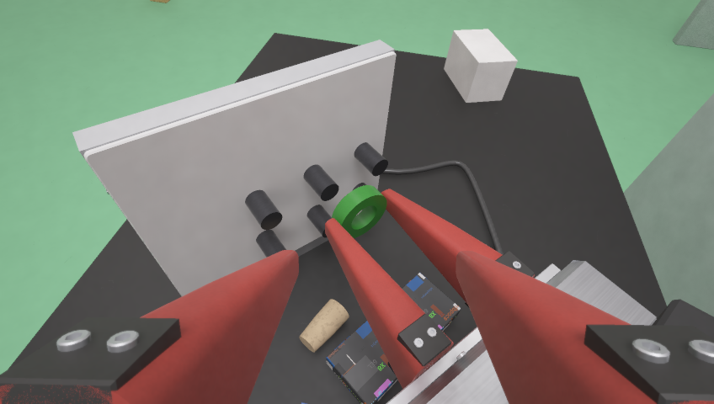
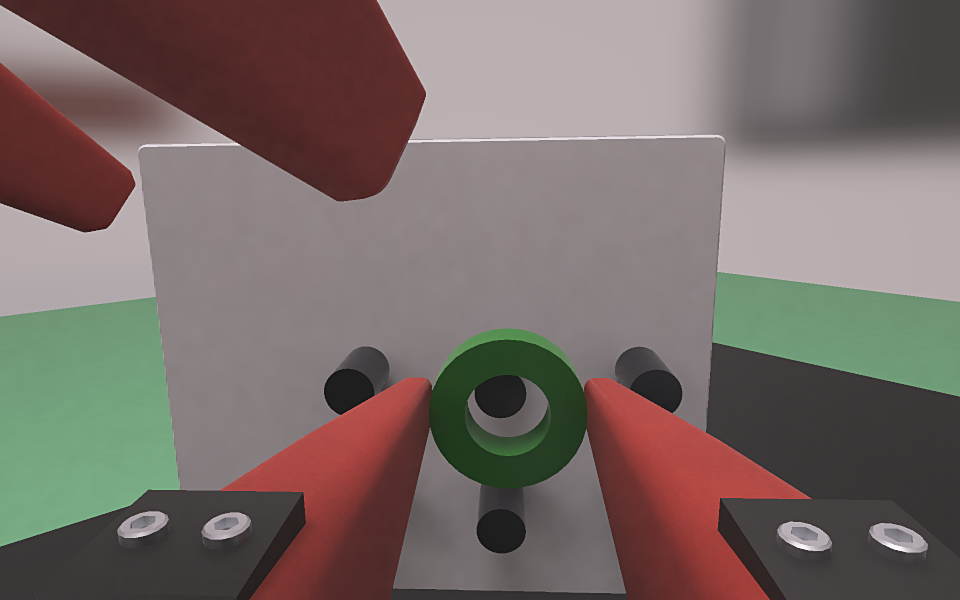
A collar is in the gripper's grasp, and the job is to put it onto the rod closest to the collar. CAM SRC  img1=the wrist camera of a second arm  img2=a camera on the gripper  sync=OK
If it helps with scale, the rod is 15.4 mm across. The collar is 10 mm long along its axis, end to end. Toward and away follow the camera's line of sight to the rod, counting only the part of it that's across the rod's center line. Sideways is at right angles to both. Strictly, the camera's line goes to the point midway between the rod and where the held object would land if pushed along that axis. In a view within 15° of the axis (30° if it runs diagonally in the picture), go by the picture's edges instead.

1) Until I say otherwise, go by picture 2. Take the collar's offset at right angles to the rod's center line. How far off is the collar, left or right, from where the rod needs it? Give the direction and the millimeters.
2.0 mm right

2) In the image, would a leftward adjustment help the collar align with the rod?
Yes

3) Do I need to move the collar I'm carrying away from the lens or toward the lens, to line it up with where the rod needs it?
I need to move it away from the lens.
